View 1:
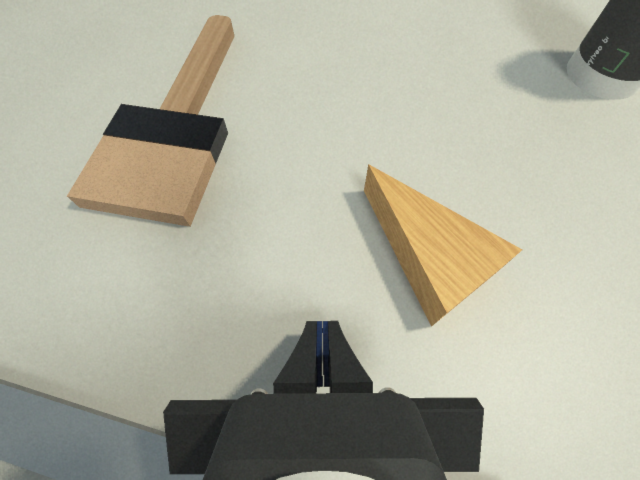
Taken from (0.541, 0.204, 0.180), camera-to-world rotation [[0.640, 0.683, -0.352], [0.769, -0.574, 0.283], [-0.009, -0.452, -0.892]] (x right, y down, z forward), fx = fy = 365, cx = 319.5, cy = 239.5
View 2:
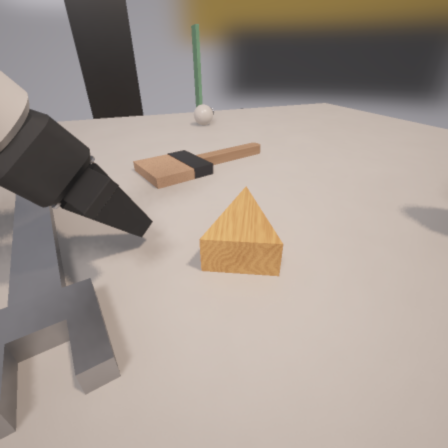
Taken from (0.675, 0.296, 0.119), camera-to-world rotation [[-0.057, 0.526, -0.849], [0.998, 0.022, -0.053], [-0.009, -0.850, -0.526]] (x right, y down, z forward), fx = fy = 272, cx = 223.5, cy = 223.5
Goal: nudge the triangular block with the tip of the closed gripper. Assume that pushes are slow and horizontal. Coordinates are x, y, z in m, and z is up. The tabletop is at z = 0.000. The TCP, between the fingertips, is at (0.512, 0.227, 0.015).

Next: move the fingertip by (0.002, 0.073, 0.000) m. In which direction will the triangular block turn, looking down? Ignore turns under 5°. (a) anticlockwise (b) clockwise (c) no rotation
c

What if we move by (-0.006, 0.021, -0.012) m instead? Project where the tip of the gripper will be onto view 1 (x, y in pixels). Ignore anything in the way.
(347, 303)
